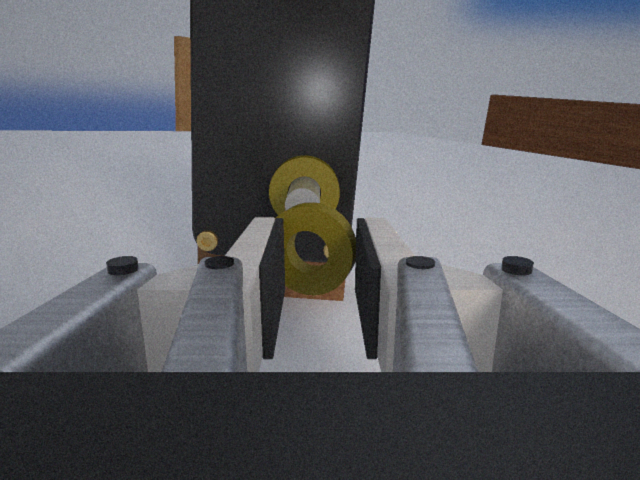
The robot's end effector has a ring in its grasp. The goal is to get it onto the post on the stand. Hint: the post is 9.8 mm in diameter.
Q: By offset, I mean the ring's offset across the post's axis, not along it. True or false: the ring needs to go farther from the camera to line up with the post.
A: False
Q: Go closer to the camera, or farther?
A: Closer.
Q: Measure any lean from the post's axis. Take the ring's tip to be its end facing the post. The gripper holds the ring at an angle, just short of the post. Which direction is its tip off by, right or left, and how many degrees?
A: Right, 18 degrees
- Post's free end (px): (302, 205)
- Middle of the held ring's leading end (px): (314, 245)
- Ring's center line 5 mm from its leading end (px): (307, 251)
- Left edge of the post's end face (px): (285, 204)
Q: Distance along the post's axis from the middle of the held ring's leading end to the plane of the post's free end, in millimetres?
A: Can't tell exactly when looking along the axis: roughly 6 to 20 mm. A side view would help.
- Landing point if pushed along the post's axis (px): (314, 226)
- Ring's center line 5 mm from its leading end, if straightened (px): (314, 252)
